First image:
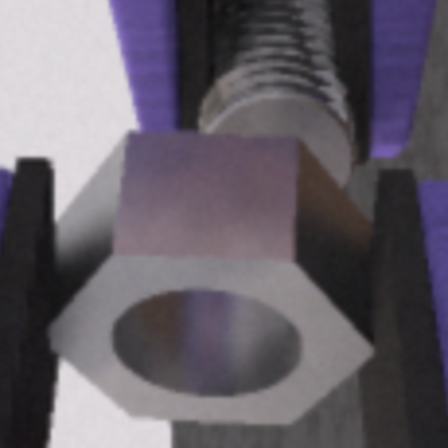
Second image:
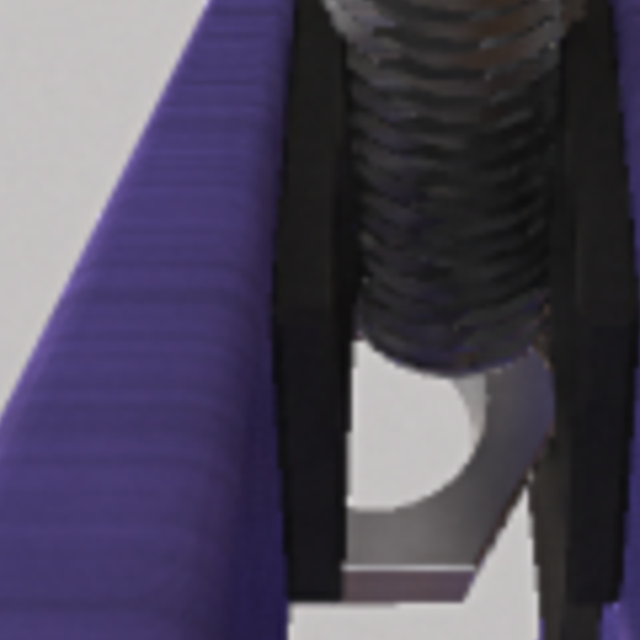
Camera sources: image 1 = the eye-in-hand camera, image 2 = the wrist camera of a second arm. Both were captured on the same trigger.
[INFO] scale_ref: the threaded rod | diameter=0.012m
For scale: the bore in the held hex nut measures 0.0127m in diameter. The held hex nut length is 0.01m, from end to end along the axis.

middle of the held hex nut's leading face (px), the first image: (216, 221)
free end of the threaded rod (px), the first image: (277, 161)
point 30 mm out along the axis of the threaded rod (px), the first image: (286, 441)
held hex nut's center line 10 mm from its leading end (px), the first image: (207, 342)
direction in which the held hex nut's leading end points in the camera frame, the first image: [0.06, -0.81, 0.59]
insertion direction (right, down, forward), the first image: [0.01, -0.60, 0.80]
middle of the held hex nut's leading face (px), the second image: (373, 396)
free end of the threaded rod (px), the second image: (452, 289)
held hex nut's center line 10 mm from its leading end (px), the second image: (367, 441)
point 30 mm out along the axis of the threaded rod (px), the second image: (450, 560)
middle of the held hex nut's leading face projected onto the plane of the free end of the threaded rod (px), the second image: (369, 306)
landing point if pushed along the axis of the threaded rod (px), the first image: (218, 150)
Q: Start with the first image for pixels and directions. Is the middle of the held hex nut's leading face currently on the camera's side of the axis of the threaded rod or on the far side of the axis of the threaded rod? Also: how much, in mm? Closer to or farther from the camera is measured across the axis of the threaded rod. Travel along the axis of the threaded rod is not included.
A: 1 mm to the camera's side
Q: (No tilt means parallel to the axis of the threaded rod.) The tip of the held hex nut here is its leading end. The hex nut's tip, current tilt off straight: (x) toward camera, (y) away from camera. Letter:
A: x
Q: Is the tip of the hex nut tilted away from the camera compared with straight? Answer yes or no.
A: no
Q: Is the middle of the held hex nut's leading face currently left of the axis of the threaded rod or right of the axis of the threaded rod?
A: left
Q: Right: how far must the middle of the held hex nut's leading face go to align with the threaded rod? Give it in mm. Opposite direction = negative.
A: +4
